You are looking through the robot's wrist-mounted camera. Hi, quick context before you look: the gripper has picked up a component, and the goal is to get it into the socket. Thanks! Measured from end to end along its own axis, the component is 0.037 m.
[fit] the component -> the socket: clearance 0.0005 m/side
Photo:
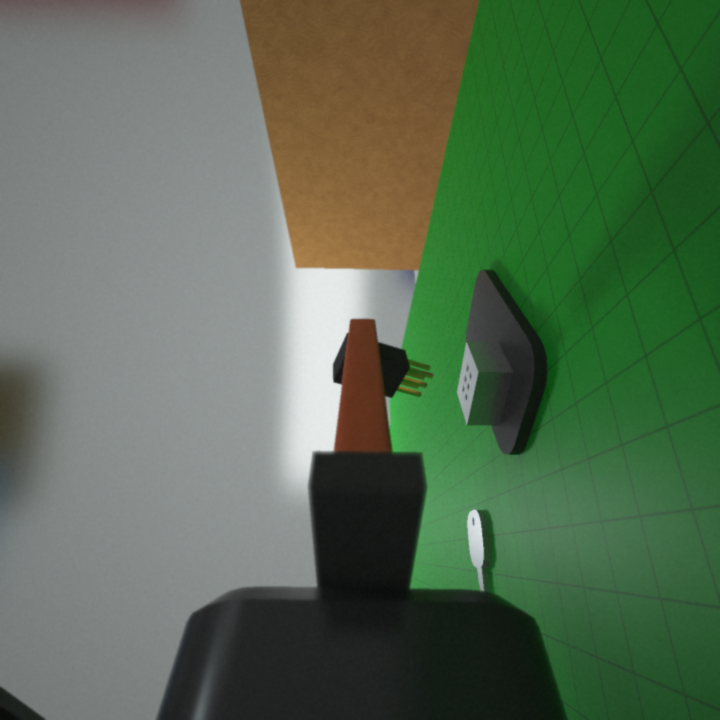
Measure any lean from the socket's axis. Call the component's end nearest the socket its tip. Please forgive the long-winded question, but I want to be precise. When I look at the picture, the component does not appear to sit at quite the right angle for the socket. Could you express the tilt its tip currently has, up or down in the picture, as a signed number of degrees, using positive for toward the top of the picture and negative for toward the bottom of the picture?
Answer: -14°
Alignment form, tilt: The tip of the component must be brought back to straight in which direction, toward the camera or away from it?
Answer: The tip must be brought back 17° toward the camera.
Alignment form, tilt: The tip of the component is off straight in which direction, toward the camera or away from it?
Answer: The tip is off straight by 17° away from the camera.
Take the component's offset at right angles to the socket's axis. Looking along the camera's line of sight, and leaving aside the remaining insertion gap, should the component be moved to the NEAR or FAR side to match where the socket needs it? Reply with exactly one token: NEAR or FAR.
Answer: NEAR
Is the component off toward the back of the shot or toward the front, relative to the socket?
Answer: Toward the back
